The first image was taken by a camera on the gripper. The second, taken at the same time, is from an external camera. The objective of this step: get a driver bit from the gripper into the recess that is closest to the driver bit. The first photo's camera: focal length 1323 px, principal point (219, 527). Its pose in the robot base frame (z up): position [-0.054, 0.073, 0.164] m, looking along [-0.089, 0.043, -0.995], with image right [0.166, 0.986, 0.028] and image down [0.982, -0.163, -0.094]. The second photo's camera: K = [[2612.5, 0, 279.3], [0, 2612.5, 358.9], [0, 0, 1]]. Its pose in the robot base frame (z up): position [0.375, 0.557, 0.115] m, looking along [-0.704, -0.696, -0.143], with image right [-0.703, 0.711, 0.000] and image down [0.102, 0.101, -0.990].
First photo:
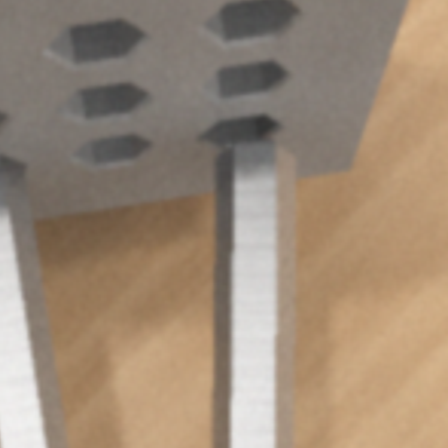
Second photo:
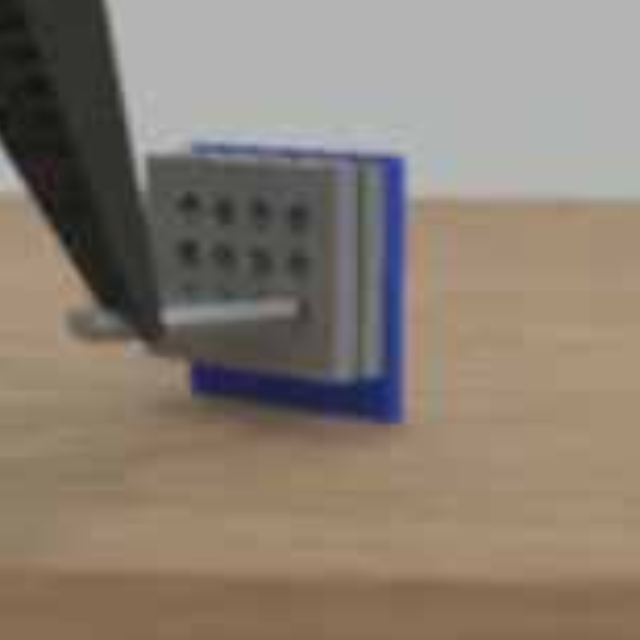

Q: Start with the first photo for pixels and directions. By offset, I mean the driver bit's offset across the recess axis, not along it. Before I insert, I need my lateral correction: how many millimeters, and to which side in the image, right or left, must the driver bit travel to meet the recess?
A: 1 mm, left

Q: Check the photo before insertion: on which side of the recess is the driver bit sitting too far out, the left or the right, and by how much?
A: The right, 1 mm

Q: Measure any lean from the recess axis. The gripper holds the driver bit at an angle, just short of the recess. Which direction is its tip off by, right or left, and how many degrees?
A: Right, 10 degrees

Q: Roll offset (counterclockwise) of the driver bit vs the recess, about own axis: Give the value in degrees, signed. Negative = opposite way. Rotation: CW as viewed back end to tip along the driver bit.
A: 3
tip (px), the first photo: (255, 151)
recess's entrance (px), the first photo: (239, 133)
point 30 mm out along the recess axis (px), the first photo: (288, 412)
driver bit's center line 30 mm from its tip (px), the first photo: (253, 436)
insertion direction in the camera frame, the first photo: [-0.17, -0.98, 0.09]
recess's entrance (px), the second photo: (296, 313)
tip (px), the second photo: (293, 312)
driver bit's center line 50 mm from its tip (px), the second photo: (128, 325)
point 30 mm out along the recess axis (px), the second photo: (212, 324)
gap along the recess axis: 2 mm
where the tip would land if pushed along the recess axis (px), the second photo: (299, 312)
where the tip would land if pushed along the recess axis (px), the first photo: (251, 129)

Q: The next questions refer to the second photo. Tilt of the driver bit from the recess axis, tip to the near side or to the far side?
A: near side
